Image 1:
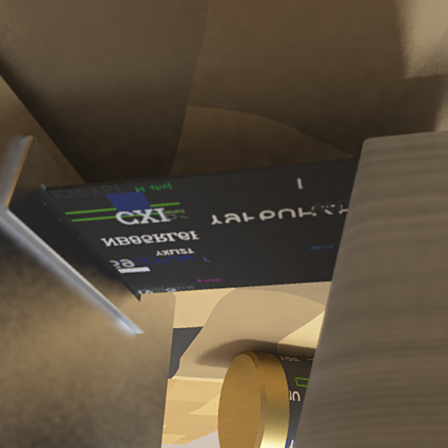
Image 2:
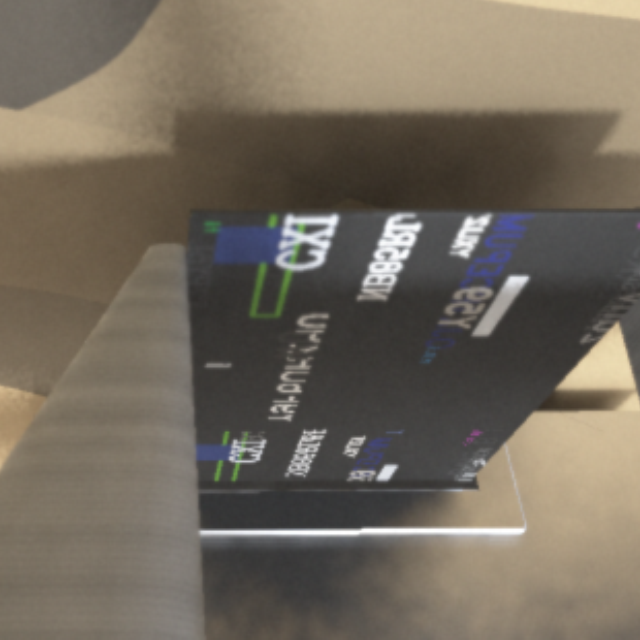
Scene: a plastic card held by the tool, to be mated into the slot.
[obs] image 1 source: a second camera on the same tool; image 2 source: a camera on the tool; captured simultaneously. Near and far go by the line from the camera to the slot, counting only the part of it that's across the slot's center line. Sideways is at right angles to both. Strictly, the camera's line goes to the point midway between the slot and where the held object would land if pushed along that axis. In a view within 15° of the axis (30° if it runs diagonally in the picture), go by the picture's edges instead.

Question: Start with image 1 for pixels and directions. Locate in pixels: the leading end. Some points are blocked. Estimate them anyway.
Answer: [101, 250]
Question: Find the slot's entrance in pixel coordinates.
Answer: [100, 253]
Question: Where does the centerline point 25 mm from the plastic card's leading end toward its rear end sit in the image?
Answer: [203, 242]
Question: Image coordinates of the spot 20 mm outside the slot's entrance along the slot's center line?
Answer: [181, 246]
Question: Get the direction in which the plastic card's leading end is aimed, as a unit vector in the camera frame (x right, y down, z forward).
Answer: [-0.99, 0.10, 0.12]
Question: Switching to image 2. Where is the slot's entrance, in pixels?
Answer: [320, 482]
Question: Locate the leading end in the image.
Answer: [319, 478]
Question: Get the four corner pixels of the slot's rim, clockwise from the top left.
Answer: [164, 476], [473, 474], [476, 488], [164, 490]
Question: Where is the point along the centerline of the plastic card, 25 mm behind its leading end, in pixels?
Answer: [345, 427]
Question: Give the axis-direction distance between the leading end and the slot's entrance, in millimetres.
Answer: 0.2
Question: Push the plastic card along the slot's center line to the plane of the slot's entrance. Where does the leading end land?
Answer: [319, 478]
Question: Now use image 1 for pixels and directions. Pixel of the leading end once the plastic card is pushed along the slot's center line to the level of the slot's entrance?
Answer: [100, 250]
